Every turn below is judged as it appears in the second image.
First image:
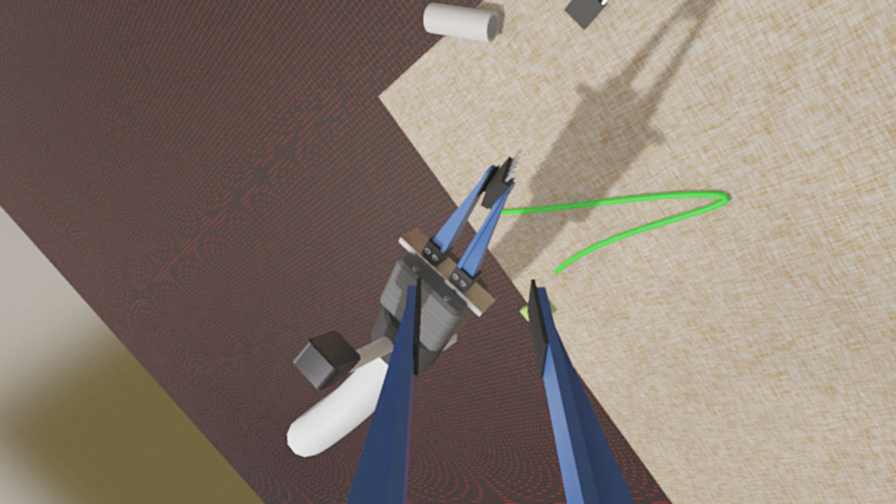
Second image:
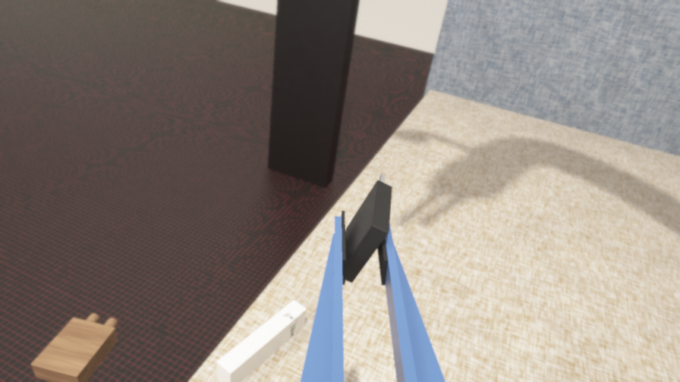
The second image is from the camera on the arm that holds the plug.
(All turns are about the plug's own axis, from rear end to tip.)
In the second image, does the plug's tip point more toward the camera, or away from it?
away

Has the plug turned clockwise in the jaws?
yes

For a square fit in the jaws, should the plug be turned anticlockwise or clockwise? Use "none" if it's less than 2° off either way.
anticlockwise
